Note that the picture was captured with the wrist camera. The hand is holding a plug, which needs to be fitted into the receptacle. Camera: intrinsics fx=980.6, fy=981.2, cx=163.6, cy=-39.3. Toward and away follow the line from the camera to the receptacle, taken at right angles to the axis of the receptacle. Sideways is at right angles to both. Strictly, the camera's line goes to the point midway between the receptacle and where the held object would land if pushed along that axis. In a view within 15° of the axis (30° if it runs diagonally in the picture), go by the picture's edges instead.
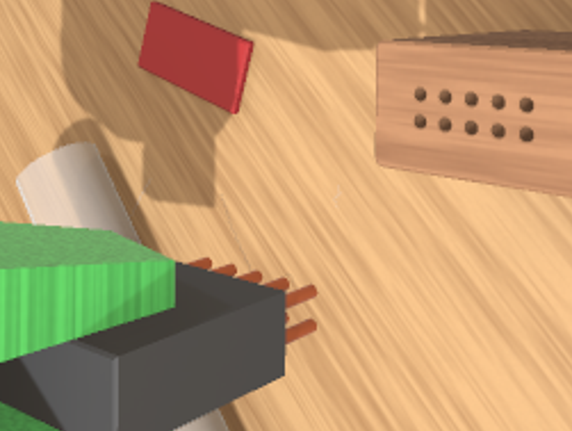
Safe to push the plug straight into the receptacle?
Not yet. Shift the plug 12.6 mm up in the image and 15.4 mm towards the camera. Then guide it straight in.
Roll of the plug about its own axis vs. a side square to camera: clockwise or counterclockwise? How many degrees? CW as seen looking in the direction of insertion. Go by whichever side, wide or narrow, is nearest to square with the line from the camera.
clockwise, 28°
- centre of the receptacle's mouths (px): (470, 113)
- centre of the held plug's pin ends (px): (257, 292)
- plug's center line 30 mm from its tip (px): (44, 373)
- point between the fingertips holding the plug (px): (147, 329)
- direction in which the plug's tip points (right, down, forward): [0.68, 0.02, 0.74]
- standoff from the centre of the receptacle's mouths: 30.1 mm
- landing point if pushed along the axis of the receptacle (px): (401, 241)
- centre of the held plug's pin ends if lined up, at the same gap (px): (332, 140)
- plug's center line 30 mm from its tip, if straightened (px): (39, 371)
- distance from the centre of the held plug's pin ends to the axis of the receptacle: 19.9 mm
